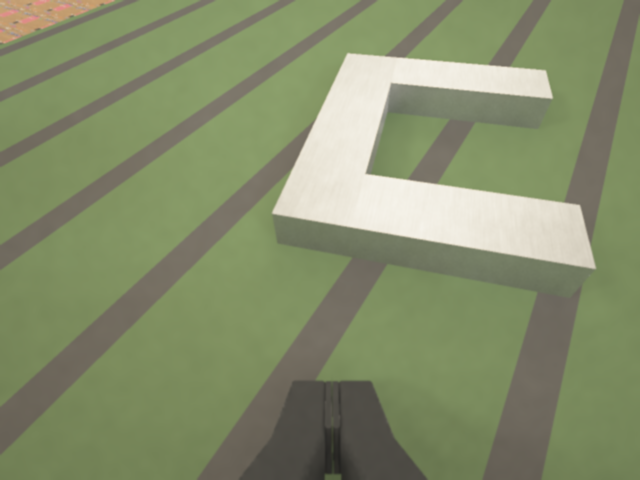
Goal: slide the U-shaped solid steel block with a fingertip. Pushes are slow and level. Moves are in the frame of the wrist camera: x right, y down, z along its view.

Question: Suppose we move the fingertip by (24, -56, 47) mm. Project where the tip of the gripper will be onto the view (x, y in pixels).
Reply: (392, 197)

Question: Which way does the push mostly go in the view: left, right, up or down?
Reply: up

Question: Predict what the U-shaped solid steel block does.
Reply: It slides along with almost no turn.
